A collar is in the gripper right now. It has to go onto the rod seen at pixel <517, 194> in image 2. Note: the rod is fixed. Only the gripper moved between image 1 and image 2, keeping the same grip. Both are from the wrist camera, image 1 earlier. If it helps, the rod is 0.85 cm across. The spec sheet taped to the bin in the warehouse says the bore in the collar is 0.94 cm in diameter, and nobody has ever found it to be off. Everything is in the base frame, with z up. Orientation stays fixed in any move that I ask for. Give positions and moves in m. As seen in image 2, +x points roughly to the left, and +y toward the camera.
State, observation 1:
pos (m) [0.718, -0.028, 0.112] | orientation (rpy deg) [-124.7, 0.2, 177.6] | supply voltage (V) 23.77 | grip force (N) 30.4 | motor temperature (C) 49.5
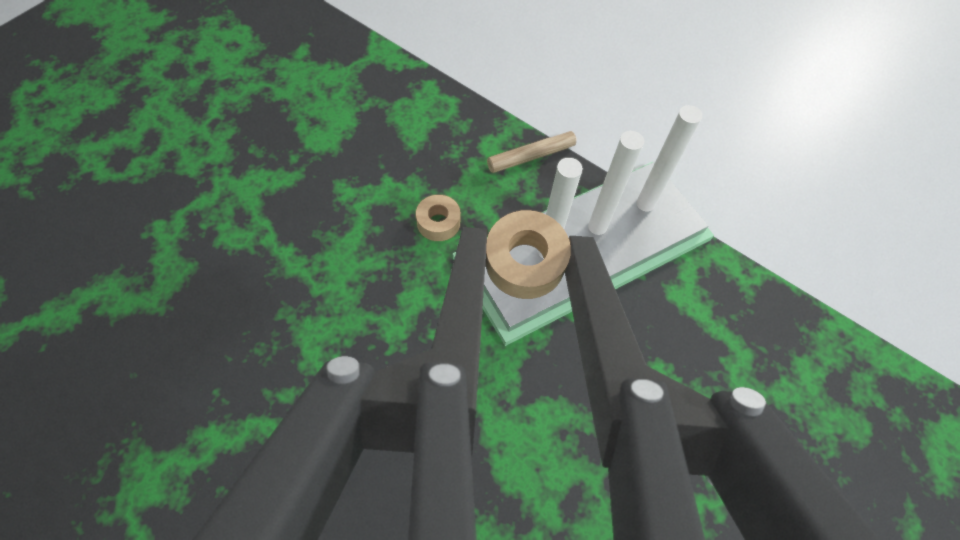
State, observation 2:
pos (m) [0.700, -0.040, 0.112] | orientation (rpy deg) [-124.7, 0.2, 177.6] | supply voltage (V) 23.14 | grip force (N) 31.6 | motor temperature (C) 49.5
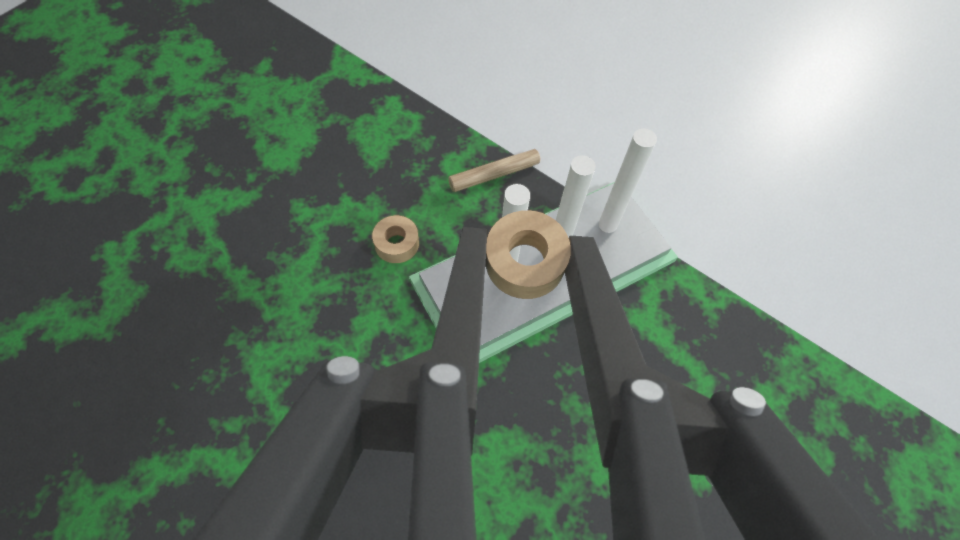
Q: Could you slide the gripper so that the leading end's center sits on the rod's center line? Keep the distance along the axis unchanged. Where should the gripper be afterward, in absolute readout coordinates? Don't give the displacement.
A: [0.699, -0.084, 0.112]
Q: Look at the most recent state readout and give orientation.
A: [-124.7, 0.2, 177.6]
